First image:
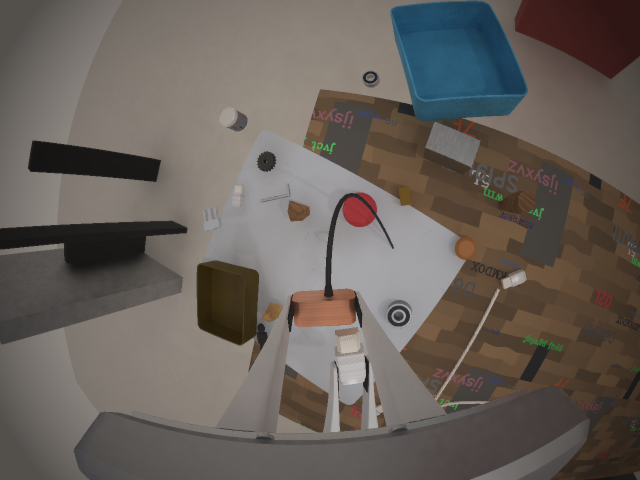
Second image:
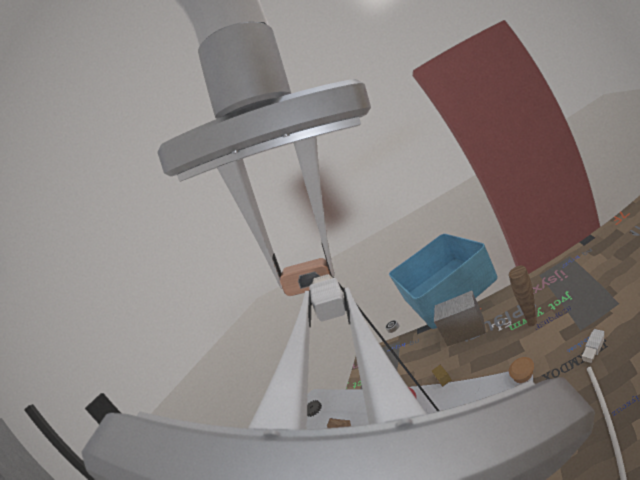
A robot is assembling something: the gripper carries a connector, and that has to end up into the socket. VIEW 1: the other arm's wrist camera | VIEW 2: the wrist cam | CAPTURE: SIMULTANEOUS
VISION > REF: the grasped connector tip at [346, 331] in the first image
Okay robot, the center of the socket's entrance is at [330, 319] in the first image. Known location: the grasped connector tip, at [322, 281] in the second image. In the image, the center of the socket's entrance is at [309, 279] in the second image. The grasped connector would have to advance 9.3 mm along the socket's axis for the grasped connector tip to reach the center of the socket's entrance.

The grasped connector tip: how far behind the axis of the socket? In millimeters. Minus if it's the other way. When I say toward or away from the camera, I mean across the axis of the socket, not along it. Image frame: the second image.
-2.8
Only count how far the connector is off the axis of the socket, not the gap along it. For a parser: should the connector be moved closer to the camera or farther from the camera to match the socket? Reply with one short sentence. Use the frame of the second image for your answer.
It should be moved farther from the camera.
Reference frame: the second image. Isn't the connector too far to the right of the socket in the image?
Yes
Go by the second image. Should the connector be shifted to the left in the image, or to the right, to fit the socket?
It should be shifted to the left.
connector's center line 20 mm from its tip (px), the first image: [349, 356]
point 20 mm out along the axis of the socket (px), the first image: [331, 346]
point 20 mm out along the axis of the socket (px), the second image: [308, 292]
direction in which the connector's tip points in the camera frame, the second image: [-0.10, -0.26, 0.96]
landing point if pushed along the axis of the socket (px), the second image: [322, 276]
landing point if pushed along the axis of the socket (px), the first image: [346, 318]
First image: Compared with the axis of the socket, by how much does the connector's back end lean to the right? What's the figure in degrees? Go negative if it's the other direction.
5
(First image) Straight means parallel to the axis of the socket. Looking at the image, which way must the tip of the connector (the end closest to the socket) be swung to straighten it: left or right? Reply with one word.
right
